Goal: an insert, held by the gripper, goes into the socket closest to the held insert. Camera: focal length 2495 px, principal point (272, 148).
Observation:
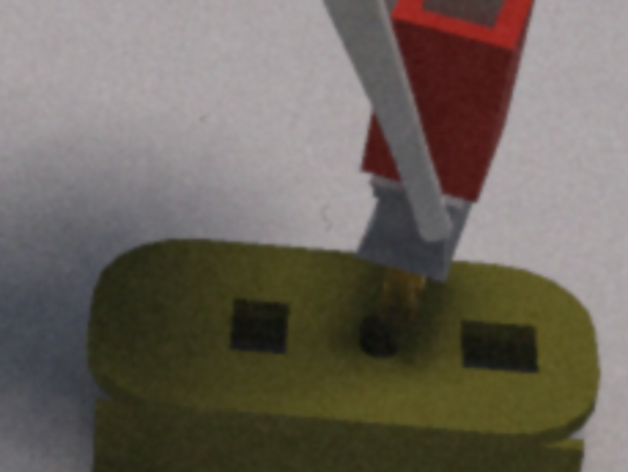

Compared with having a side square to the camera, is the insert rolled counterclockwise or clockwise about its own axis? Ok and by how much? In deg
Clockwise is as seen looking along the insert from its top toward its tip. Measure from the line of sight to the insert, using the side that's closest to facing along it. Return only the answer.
clockwise, 5.4 degrees
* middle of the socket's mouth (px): (379, 336)
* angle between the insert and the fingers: 24.8 degrees
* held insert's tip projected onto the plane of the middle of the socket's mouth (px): (397, 317)
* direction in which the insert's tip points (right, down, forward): [-0.14, 0.80, 0.58]
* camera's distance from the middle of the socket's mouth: 48.2 cm
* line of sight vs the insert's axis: 51.7 degrees
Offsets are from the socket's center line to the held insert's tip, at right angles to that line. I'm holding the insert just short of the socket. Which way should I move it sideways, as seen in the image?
Left.
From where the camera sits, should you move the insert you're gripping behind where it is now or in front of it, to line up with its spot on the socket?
In front
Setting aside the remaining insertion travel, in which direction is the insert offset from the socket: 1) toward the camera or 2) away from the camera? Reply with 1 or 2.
2
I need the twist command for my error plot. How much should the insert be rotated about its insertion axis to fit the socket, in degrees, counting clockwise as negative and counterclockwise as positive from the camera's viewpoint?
13.0°
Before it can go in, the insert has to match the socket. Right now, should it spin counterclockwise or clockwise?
counterclockwise
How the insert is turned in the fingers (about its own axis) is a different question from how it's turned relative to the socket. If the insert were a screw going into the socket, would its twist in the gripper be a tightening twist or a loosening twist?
It would be a tightening twist of 13.0 degrees.
